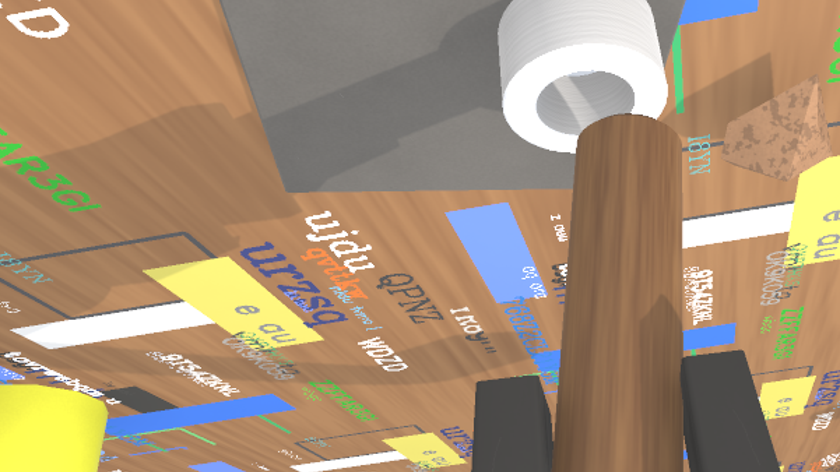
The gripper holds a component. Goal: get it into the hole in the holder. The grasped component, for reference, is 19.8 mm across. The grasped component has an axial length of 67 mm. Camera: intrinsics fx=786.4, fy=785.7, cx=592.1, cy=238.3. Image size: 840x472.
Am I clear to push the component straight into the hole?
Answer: Not yet. Tilt the component's tail end 9° right, pivoting on its tip. Move the component 0.73 cm left and 0.42 cm away from the camera. Then slide it straight in.
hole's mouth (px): [585, 104]
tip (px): [629, 140]
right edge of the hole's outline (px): [635, 96]
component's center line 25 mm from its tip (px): [625, 257]
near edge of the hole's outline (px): [579, 71]
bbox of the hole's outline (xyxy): [536, 70, 635, 135]
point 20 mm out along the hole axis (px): [596, 186]
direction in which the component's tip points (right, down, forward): [0.05, -0.87, 0.49]
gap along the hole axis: 1.37 cm
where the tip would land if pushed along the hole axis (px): [620, 85]
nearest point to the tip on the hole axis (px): [593, 159]
